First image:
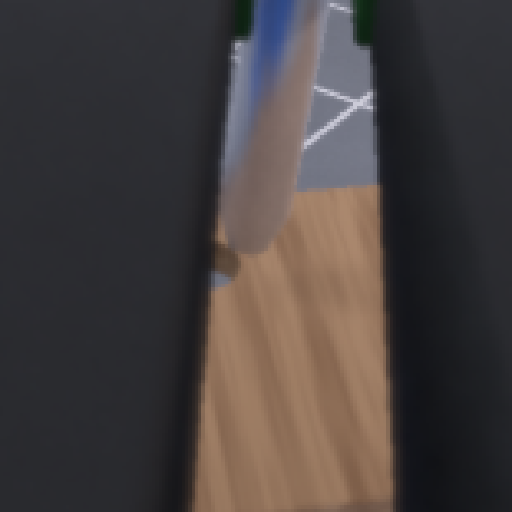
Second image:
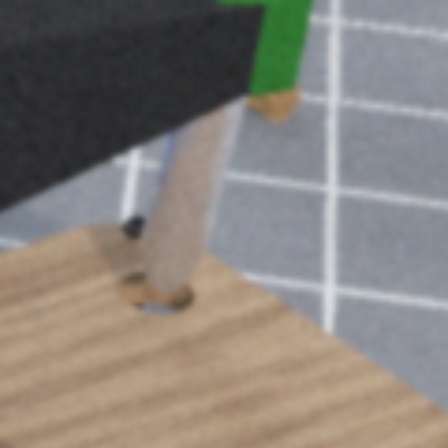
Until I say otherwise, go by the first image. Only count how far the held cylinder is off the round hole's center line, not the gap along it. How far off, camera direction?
4 mm too close to the camera.
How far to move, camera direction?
4 mm away from the camera.
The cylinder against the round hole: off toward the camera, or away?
toward the camera
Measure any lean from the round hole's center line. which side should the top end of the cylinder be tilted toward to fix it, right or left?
left
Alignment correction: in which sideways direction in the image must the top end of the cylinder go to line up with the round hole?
Left
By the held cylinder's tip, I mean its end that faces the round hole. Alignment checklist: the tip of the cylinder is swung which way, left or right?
left
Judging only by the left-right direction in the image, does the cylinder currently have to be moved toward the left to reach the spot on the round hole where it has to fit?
Yes
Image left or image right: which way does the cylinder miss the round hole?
Image right
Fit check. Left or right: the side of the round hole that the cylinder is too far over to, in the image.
Right
